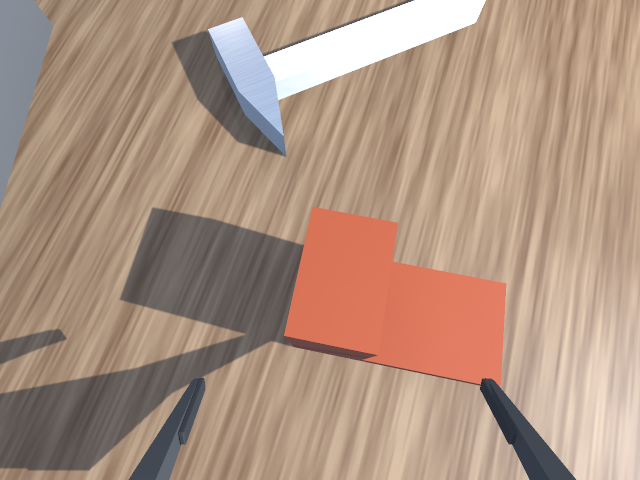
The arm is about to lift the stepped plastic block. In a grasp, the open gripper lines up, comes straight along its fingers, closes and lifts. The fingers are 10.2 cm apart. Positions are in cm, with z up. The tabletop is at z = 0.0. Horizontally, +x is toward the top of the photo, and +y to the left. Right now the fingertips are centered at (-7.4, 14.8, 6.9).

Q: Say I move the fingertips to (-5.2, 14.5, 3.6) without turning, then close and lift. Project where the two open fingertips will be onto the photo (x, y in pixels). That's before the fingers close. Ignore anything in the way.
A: (235, 331) and (455, 331)

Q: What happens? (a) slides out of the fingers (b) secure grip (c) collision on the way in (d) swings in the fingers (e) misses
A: b

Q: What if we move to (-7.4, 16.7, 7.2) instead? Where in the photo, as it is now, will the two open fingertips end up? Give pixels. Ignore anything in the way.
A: (151, 383) and (434, 383)

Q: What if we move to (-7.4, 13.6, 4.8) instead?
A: (248, 381) and (490, 381)

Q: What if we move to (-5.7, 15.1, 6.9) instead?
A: (203, 336) and (469, 336)
